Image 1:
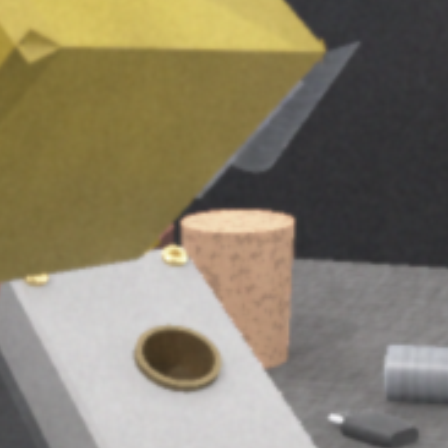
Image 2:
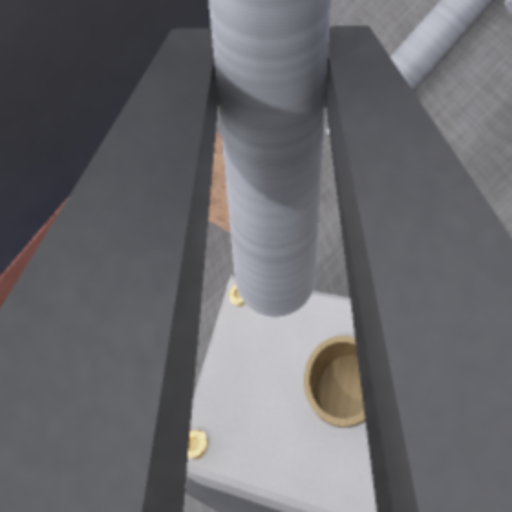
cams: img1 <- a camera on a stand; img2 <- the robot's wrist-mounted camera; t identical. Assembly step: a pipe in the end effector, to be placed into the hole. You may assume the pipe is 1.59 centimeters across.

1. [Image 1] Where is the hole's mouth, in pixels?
(178, 354)

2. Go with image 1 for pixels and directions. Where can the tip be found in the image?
(242, 143)

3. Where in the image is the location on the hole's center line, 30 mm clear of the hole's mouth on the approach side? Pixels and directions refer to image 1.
(208, 251)

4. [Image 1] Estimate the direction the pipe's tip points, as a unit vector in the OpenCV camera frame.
[-0.48, 0.72, 0.51]

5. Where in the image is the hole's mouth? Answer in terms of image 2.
(342, 378)

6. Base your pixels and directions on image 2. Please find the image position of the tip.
(275, 275)

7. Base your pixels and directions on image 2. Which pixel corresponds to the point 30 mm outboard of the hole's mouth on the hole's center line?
(312, 335)

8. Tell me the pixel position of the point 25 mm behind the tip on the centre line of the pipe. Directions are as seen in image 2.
(273, 205)

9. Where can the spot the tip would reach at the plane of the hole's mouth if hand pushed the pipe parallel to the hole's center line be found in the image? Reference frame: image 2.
(341, 373)

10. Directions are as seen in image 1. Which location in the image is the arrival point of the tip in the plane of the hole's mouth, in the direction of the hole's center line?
(181, 352)

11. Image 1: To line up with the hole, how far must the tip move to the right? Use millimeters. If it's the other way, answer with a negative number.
-0.6

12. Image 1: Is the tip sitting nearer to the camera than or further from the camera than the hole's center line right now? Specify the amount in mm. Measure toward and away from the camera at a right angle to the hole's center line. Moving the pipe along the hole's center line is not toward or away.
0.9 mm further

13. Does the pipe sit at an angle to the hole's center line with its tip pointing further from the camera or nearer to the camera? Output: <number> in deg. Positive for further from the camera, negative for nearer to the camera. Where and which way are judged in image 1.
7.2
